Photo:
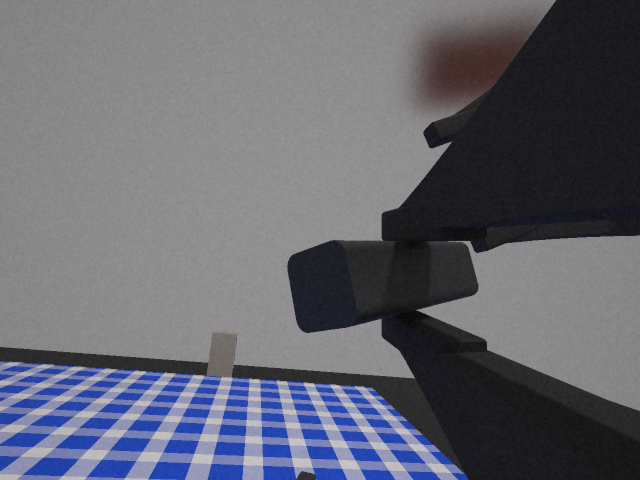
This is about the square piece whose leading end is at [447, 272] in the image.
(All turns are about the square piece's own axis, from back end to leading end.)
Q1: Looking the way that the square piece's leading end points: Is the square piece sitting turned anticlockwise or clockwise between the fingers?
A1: anticlockwise
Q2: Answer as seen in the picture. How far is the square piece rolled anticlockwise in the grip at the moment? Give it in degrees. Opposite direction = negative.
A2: +15
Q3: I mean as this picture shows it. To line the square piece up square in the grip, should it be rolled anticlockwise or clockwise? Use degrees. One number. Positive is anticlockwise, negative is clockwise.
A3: -15
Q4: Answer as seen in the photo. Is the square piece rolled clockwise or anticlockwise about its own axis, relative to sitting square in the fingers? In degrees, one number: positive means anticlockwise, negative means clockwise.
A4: +15
